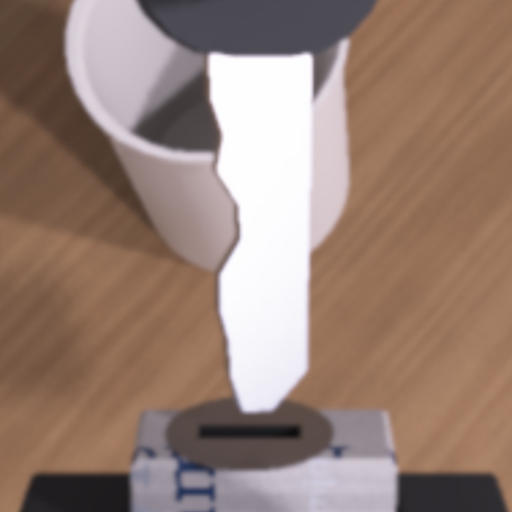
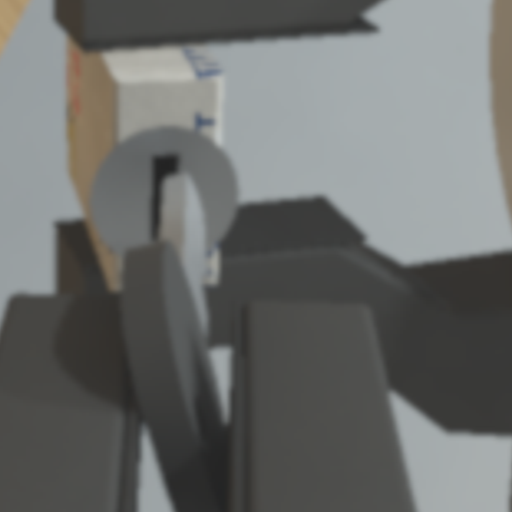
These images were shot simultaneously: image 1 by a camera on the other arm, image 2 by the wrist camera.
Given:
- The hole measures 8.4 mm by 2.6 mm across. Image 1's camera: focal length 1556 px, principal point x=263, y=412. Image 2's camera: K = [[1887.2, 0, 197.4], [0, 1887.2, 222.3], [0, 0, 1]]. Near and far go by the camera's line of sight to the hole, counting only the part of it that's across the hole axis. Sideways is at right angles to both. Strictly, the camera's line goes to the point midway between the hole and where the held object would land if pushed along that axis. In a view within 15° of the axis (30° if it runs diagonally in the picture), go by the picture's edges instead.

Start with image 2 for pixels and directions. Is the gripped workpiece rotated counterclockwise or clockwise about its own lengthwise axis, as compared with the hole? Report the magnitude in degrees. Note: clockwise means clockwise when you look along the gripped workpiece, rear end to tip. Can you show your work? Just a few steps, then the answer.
Across its tip, its midline runs from x=177, y=207 to x=199, y=201
Matched to the hole, that would run from x=176, y=204 to x=199, y=204
So it's rolled about 16° counterclockwise
=> Counterclockwise, 16°
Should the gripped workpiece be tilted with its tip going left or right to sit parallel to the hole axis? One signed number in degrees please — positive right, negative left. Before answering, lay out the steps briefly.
Tip at x=188, y=204
30 mm back along its center line: x=182, y=344
If it were straight, that would be at x=260, y=346
The difference has a component of 69.5 px left
At about 13.22 px/mm, that's 69.5 / 13.22 = 5.3 mm
Its rear end leans asin(5.3 / 30) = 10° that way, so its tip points right
=> -10
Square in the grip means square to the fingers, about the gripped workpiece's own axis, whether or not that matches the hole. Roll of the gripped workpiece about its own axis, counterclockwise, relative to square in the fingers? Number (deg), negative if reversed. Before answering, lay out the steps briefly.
Across its tip, its midline runs from x=177, y=207 to x=199, y=201
Square in the fingers, that would run from x=176, y=203 to x=199, y=204
So it's rolled about 17° counterclockwise
=> +17
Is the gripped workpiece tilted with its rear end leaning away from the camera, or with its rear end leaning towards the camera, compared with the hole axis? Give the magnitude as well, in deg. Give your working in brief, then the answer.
Tip at x=188, y=204
30 mm back along its center line: x=182, y=344
If it were straight, that would be at x=260, y=346
The difference has a component of 32.6 px towards the camera
At about 11.69 px/mm, that's 32.6 / 11.69 = 2.8 mm
Its rear end leans asin(2.8 / 30) = 5° that way, so its tip points away from the camera
=> Towards, 5°
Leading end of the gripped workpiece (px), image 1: x=254, y=407
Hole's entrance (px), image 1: x=249, y=432
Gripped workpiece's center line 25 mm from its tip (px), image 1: x=256, y=89
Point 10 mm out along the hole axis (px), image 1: x=249, y=319
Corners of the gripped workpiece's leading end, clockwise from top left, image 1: x=236, y=405, x=264, y=403, x=272, y=409, x=243, y=411
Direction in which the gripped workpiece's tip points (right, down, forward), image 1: [-0.01, 0.97, 0.24]
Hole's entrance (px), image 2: x=164, y=197
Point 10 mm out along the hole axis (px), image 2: x=184, y=238
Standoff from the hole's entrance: 3.0 mm
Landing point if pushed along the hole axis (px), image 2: x=182, y=192
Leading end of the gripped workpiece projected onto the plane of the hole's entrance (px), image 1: x=254, y=441
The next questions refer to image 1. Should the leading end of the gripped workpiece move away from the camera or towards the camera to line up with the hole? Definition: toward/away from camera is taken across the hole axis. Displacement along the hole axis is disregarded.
Away
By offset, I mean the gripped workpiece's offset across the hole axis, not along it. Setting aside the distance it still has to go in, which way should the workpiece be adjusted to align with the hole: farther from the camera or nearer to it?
Farther
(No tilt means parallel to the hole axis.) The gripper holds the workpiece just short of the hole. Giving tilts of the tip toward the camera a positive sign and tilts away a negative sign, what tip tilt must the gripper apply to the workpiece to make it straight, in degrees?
-11°
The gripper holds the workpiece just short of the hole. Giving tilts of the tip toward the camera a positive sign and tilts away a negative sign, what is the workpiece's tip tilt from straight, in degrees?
+11°
